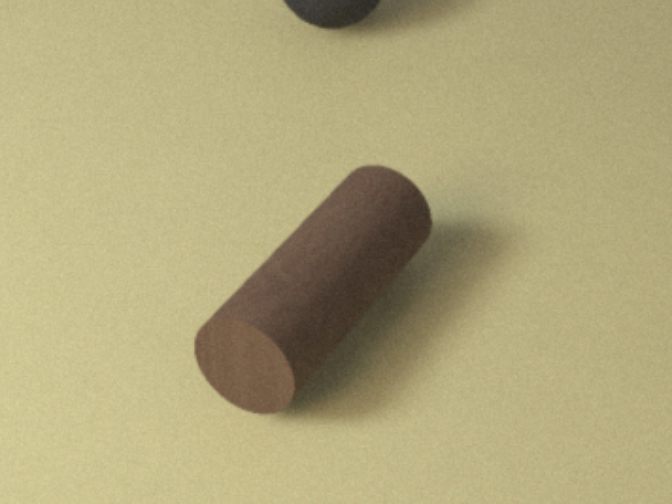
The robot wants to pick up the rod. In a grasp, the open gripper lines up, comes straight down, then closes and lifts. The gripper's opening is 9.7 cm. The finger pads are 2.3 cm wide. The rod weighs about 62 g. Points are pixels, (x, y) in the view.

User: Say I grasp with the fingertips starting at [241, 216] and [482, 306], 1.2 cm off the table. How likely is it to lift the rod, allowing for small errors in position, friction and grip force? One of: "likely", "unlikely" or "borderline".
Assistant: likely
